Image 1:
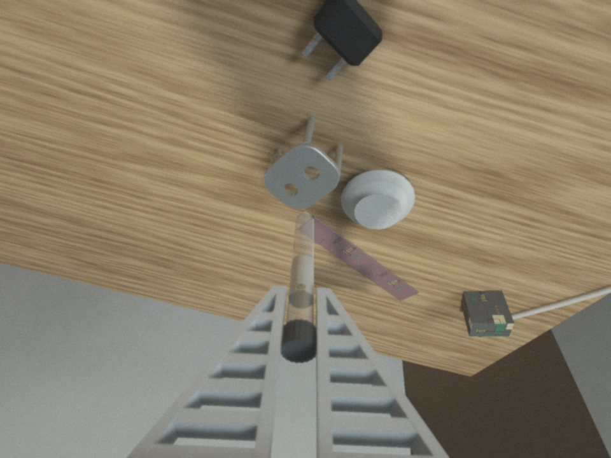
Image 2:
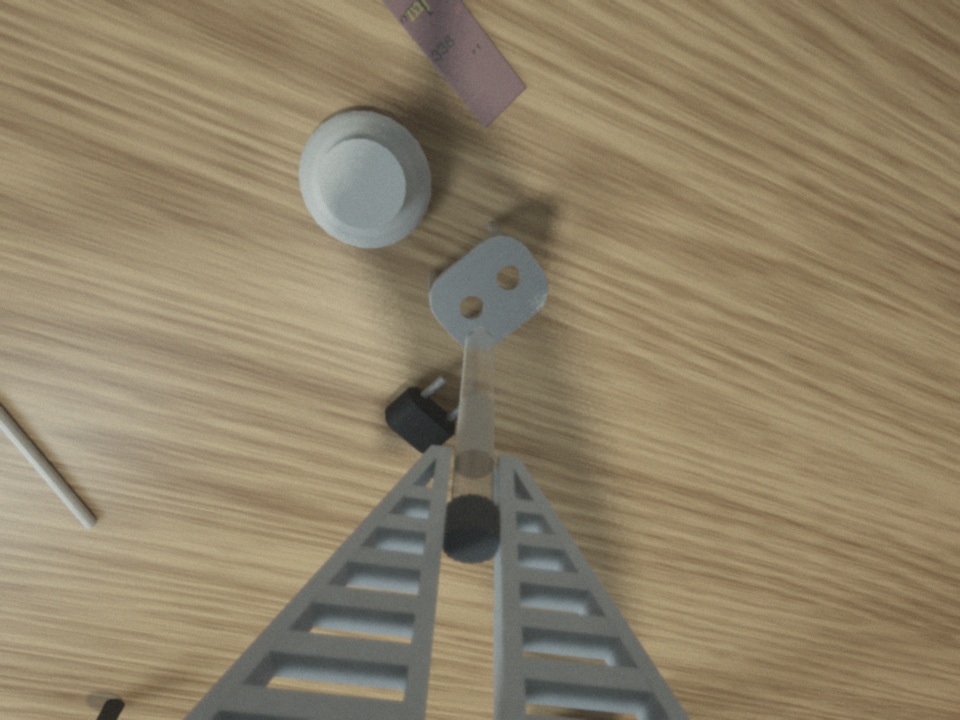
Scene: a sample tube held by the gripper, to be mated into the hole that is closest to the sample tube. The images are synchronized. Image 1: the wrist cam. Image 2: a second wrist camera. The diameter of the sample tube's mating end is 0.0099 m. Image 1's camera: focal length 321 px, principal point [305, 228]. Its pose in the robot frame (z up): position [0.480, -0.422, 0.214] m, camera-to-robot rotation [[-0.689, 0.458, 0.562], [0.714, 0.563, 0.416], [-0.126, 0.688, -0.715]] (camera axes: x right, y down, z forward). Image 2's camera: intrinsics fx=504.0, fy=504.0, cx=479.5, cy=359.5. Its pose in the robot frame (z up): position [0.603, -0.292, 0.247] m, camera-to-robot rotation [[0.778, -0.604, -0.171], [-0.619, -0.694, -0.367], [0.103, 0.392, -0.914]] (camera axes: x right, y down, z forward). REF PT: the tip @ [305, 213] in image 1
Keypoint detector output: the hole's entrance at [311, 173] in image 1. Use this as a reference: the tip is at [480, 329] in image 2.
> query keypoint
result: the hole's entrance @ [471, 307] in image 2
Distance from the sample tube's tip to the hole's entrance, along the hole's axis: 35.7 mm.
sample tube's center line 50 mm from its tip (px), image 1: [302, 270]
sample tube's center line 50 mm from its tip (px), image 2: [476, 418]
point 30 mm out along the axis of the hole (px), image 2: [479, 331]
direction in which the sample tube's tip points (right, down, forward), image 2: [0.02, -0.55, 0.84]
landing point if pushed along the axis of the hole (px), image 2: [471, 301]
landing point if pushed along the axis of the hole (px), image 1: [312, 177]

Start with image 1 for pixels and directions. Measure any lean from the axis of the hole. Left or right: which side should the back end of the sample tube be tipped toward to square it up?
Left

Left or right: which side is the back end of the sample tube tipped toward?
Right

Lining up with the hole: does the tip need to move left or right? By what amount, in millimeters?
left, 1 mm

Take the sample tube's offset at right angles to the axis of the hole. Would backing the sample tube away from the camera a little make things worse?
Yes

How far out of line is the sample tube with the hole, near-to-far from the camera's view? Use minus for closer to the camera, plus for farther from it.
+3 mm

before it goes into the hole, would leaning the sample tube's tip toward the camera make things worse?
no

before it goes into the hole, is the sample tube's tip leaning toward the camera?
no
